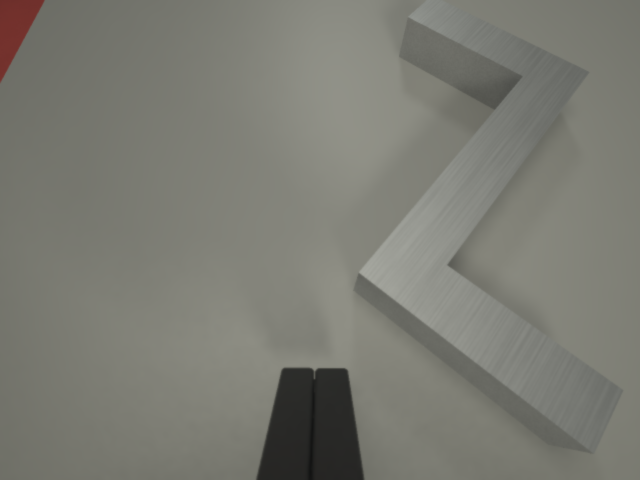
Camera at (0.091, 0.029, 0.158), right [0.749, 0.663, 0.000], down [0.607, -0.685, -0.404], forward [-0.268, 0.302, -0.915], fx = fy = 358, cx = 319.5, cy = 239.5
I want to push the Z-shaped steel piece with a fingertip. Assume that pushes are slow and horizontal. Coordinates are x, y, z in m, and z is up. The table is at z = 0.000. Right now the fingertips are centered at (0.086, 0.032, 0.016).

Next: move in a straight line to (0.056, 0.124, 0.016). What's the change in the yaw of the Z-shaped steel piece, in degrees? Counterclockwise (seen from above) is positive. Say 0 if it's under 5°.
-13

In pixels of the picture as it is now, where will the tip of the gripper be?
(398, 177)

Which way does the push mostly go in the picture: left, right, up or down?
up

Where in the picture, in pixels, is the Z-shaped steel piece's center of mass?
(478, 174)

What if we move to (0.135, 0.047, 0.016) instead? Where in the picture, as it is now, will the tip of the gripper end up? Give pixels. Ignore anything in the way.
(452, 449)

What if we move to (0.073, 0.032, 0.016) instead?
(290, 359)

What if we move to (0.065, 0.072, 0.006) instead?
(341, 275)
